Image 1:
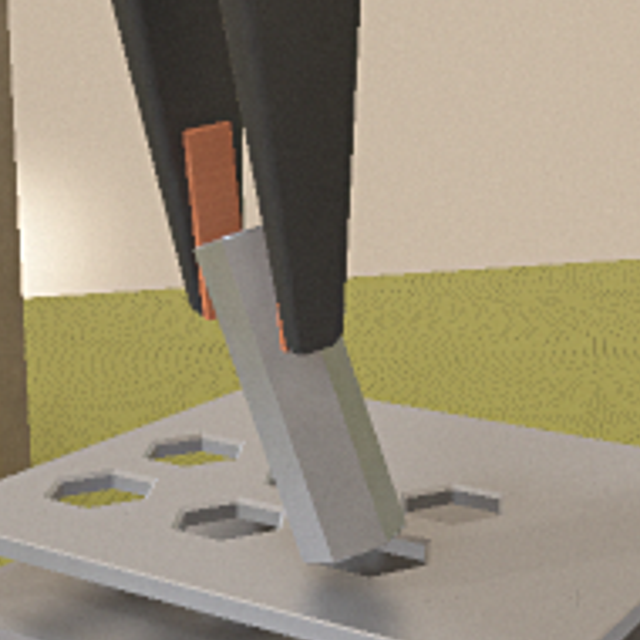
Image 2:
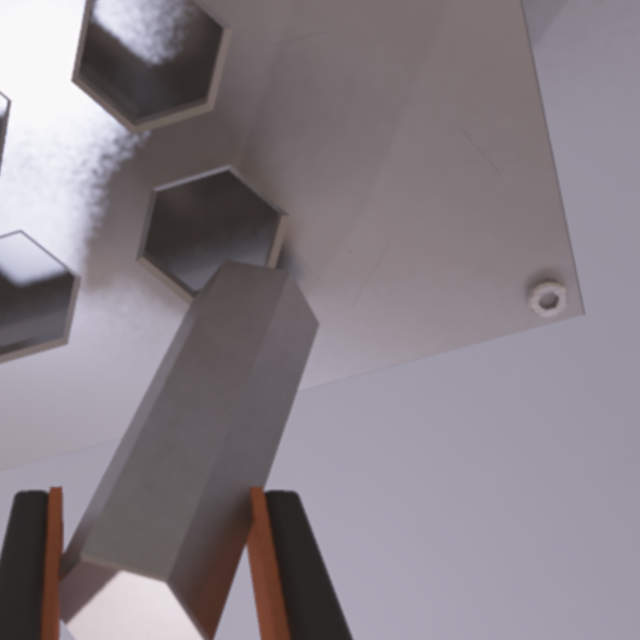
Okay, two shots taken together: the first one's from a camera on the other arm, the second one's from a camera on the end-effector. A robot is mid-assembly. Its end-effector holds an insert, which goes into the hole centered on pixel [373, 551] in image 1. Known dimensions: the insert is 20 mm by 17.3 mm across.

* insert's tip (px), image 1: (356, 545)
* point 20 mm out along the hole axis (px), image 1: (373, 450)
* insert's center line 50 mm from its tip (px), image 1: (265, 285)
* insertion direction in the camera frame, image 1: [-0.01, 0.98, 0.21]
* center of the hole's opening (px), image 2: (211, 238)
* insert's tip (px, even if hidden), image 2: (255, 309)
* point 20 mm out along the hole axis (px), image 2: (218, 296)
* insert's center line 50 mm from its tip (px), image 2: (153, 551)
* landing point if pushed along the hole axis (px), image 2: (252, 293)
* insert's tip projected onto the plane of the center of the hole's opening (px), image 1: (356, 574)

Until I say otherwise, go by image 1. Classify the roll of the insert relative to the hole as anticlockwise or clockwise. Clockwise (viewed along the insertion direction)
clockwise

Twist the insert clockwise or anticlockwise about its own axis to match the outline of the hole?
anticlockwise

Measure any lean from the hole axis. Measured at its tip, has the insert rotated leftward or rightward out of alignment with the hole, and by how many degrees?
Rightward, 19°

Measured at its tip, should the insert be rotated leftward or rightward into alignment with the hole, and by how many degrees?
Leftward, 19°

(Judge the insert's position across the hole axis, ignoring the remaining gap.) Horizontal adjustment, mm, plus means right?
3.1 mm

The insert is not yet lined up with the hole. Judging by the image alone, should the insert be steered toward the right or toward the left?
Toward the right

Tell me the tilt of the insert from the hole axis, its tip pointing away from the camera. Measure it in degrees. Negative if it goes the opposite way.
-9

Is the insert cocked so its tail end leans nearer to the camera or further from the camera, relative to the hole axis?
further

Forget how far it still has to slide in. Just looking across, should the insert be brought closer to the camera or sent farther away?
farther away

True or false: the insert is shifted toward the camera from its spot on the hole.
True

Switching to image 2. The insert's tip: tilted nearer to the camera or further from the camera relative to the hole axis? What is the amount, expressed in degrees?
nearer, 6°
